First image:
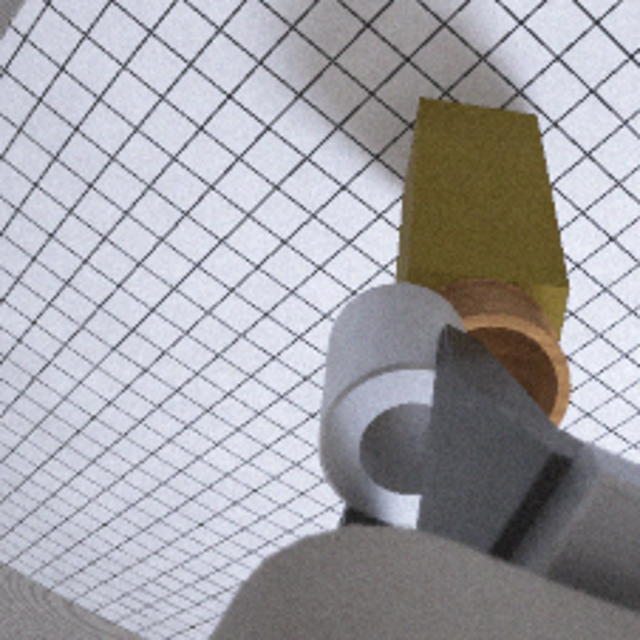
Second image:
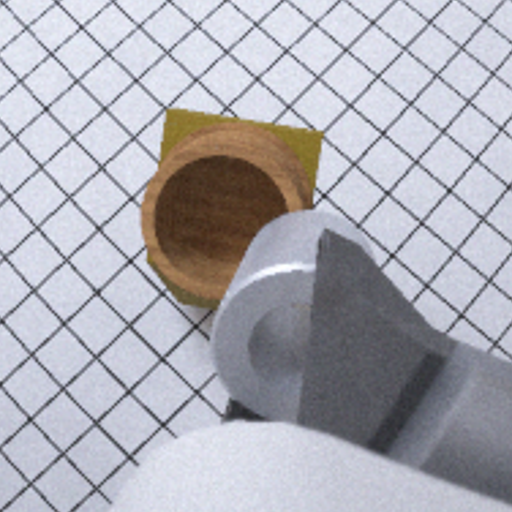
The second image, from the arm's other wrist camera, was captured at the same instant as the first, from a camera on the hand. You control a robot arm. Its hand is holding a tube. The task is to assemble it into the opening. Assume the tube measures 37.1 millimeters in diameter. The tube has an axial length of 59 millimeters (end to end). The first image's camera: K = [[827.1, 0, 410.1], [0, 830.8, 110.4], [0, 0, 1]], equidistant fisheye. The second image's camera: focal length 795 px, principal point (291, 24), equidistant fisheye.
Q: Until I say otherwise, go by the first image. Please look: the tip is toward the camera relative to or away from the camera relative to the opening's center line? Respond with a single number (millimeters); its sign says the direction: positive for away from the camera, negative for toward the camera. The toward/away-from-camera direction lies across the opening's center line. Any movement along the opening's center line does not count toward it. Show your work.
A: The first image: tip at (398, 350), opening at (489, 392)
The second image: tip at (309, 275), opening at (221, 222)
Let g be the gap along the axis, d the offset away from the first image's camera, and s the offset to the right in the first image
s ≈ -21.5 mm
In the first image it looks -18.2 mm out along the axis: 0.38 g + 0.92 d + 0.11 s = -18.2
In the second image it looks 1.9 mm out along the axis: 0.26 g - 0.76 d + 0.6 s = 1.9
Solving: g = 3.0 mm, d = -18.4 mm
Answer: -18.4

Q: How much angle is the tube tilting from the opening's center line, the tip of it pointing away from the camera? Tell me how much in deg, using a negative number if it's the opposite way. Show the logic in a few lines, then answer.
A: If it were straight, the tube would be seen about 18° from end-on
It's seen about 20° from end-on
Its rear end leans 20 - 18 = 2° away from the camera, so its tip points toward the camera
Answer: -2

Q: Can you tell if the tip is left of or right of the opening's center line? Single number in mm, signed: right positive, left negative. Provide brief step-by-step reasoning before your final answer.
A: Tip at (398, 350), opening at (489, 392)
Gap along the axis ≈ 3.2 mm
Pushed straight in, it lands at (397, 346)
Its miss has a component of 79.9 px left
Scale that way ≈ 3.71 px/mm
Offset = 79.9 / 3.71 = 21.5 mm
Answer: -21.5

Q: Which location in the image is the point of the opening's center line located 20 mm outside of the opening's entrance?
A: (498, 421)

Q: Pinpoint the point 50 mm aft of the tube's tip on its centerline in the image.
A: (409, 431)

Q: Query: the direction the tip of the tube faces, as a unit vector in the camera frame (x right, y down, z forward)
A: [-0.06, -0.06, 1.00]

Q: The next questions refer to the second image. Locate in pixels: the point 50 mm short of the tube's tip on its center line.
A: (300, 335)

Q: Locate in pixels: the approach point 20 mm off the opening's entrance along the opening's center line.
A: (211, 240)

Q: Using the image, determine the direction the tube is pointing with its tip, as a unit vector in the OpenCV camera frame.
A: [0.06, 0.05, 1.00]

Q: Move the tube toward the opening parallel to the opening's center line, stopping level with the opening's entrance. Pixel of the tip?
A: (310, 271)
